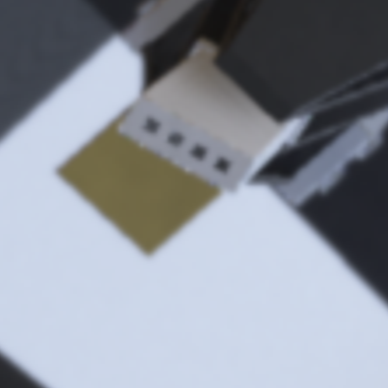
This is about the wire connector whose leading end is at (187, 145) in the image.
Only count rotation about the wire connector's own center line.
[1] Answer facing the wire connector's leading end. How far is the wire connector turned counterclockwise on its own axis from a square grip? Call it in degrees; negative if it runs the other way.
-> 15.4
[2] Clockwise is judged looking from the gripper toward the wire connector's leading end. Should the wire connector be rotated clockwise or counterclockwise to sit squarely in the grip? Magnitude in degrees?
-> counterclockwise, 15.4°
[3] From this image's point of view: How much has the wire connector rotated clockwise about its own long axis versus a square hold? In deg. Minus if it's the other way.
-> -15.4
